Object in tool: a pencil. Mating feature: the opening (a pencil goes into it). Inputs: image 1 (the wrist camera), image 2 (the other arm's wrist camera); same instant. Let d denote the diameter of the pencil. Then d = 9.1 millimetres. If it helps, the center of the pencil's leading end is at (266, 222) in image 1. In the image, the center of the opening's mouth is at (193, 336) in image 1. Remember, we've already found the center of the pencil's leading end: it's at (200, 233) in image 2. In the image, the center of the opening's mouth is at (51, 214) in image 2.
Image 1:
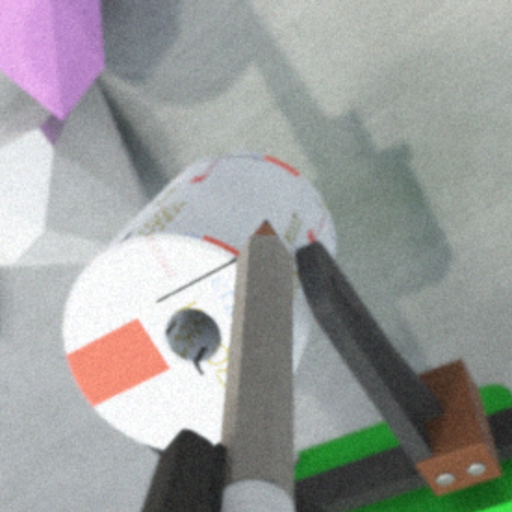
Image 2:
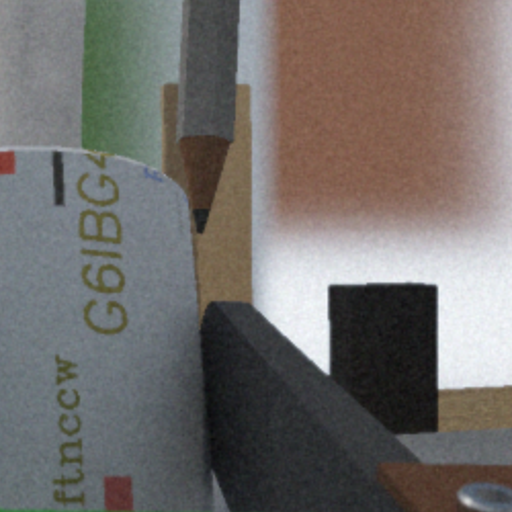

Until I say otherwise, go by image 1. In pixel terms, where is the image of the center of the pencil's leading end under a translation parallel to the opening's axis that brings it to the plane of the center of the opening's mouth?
(268, 219)

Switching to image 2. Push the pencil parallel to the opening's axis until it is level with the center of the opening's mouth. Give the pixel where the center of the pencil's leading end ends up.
(201, 245)

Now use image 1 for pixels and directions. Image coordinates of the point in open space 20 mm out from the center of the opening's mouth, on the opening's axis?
(164, 382)

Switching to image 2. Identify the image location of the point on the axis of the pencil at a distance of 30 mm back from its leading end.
(209, 43)

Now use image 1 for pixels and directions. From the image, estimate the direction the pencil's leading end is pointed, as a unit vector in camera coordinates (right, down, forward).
[0.03, -0.59, 0.80]

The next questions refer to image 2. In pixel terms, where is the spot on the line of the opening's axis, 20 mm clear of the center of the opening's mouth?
(45, 83)

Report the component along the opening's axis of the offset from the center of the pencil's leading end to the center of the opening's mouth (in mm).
1.9 mm

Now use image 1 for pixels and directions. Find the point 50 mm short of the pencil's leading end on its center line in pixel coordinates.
(259, 374)

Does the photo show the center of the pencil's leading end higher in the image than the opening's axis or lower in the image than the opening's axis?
higher

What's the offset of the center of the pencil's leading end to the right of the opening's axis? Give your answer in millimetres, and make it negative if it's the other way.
14.4

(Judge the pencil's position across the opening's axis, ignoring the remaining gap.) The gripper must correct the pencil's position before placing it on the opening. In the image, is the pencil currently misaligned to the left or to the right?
To the right

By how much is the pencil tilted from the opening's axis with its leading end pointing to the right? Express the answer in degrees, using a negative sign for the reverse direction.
-10

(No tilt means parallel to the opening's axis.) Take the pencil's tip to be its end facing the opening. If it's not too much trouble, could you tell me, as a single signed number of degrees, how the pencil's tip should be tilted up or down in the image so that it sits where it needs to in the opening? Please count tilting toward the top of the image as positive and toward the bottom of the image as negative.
-6°

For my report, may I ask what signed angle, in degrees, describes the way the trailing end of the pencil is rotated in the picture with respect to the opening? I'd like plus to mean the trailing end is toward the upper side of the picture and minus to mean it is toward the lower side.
-6°
